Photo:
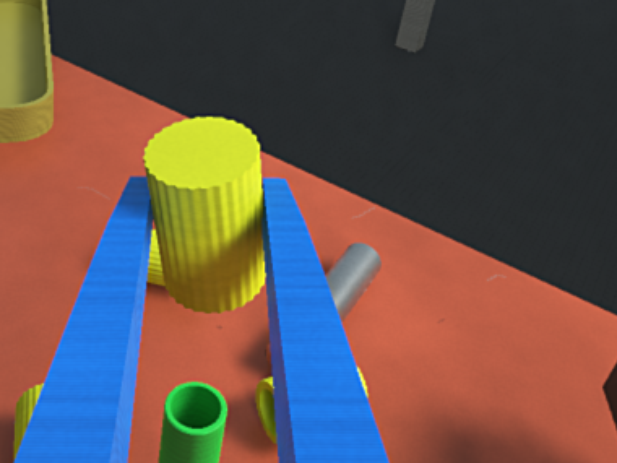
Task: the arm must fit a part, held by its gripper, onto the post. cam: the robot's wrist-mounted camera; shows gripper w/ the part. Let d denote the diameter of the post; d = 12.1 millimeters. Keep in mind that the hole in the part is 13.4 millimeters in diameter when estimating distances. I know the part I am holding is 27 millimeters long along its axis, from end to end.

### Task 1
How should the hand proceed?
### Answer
Tilt the part's top 10° right and 7° farther from the camera, pivoting on its bottom. Move the part 4 mm closer to the camera. Then slide it straight on.
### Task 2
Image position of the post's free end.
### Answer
(195, 406)
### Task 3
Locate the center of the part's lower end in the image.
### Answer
(215, 272)
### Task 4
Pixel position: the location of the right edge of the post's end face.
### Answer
(226, 411)
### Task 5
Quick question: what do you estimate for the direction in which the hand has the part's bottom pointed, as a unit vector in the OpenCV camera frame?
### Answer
[0.07, 0.83, 0.56]
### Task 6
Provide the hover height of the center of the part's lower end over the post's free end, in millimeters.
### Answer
30 mm
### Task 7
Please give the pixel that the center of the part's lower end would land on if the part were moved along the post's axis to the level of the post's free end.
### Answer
(198, 391)
